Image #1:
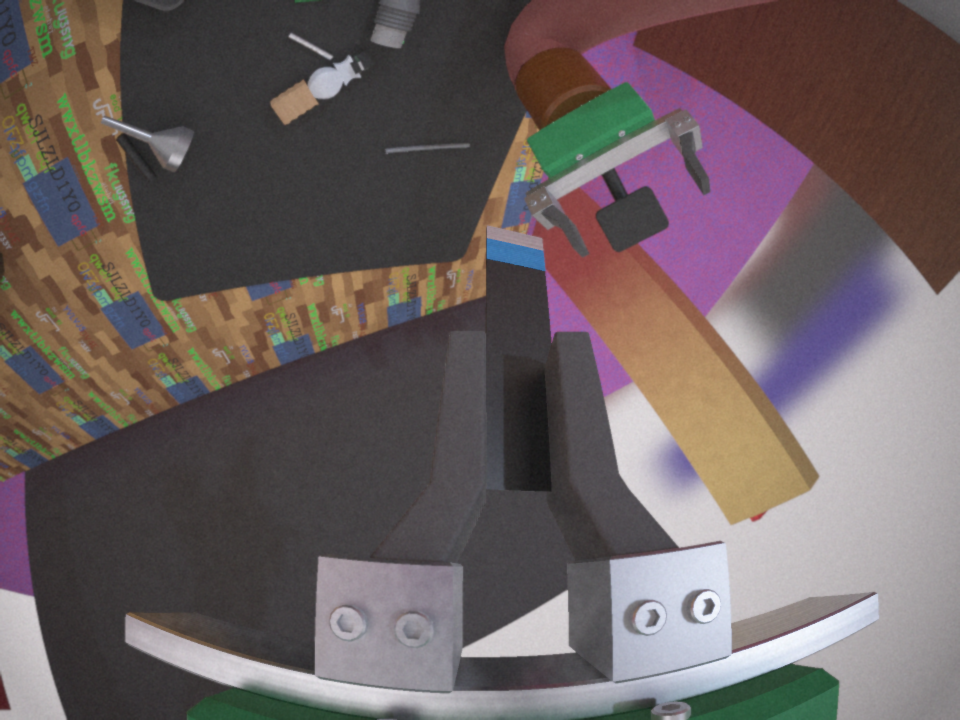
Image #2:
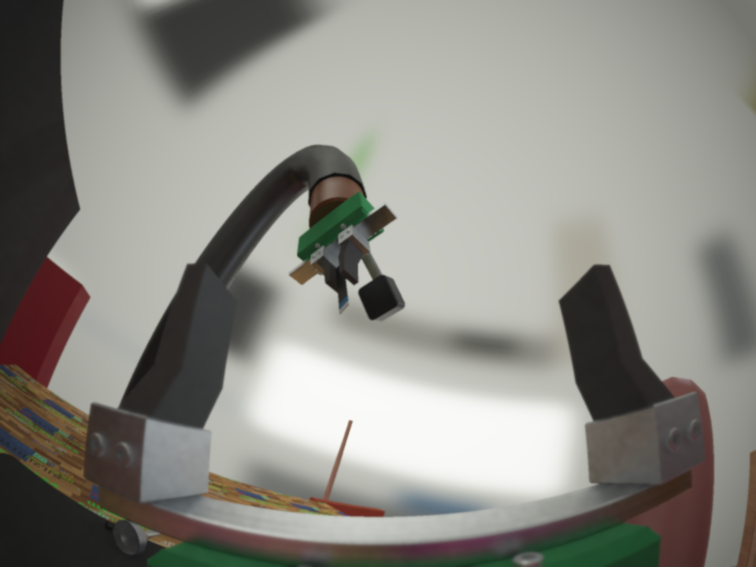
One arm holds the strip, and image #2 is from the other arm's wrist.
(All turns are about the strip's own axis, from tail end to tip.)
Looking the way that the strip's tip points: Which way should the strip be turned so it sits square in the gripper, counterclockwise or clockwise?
counterclockwise
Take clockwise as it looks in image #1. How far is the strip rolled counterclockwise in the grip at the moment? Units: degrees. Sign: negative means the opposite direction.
-16.1
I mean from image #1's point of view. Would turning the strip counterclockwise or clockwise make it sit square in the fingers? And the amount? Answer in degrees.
16.1° counterclockwise
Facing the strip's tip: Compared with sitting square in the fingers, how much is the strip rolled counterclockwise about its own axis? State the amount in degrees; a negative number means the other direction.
16.1
